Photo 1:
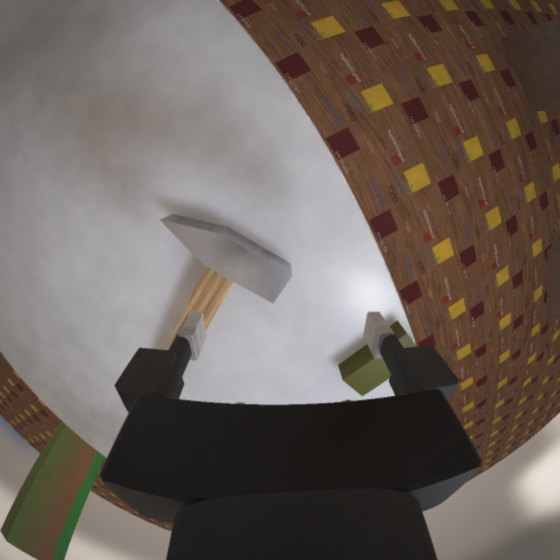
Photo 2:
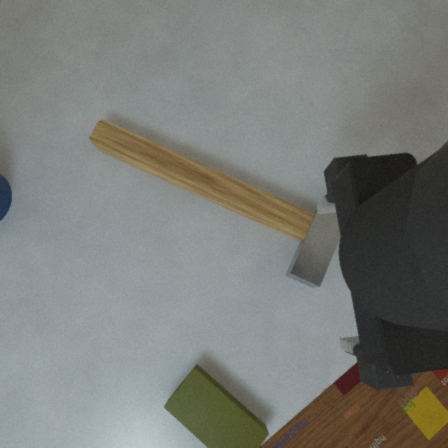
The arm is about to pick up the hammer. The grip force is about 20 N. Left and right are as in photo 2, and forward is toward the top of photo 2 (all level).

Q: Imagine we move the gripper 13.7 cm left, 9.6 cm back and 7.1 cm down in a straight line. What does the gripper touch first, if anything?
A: Nothing
